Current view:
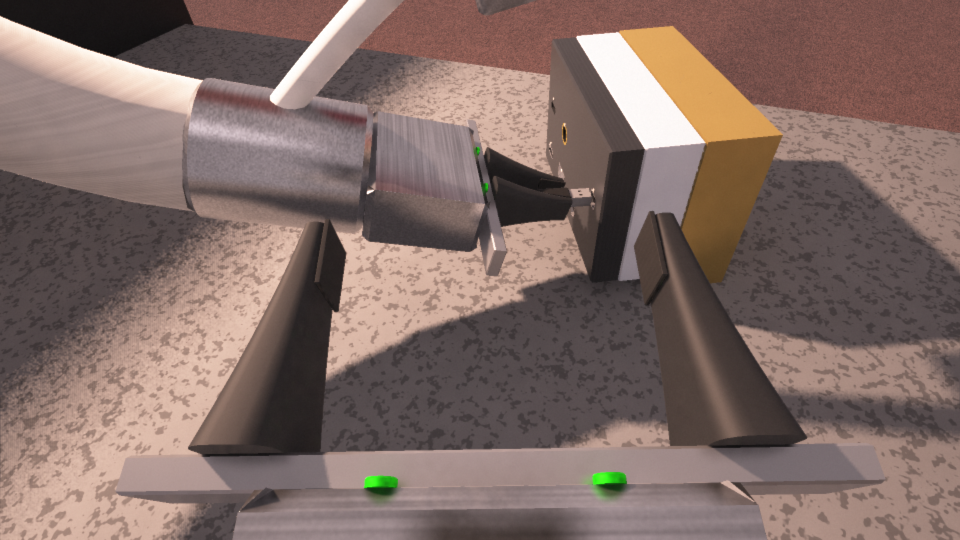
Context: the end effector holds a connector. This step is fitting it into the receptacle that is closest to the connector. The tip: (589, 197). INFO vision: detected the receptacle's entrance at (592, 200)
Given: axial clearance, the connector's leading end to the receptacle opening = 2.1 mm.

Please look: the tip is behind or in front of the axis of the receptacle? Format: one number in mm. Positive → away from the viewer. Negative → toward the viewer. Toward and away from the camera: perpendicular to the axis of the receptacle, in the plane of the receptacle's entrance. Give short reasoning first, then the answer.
Tip at (589, 197), receptacle at (592, 200)
Gap along the axis ≈ 2.1 mm
Pushed straight in, it lands at (593, 197)
Its miss has a component of 1.0 px toward the viewer
Scale that way ≈ 0.48 px/mm
Offset = 1.0 / 0.48 = 2.1 mm
So: -2.1
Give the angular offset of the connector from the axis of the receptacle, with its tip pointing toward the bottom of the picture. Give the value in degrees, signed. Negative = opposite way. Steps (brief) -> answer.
Tip at (589, 197)
10 mm back along its center line: (571, 198)
If it were straight, that would be at (572, 199)
The difference has a component of 0.6 px toward the top of the picture
At about 1.79 px/mm, that's 0.6 / 1.79 = 0.3 mm
Its tail end leans asin(0.3 / 10) = 2° that way, so its tip points toward the bottom of the picture
So: 2
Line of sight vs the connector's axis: 76°
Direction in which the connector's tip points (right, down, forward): [1.00, -0.07, 0.03]
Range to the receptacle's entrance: 29.9 cm
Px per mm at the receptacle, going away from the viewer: 0.5
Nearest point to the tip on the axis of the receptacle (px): (588, 200)
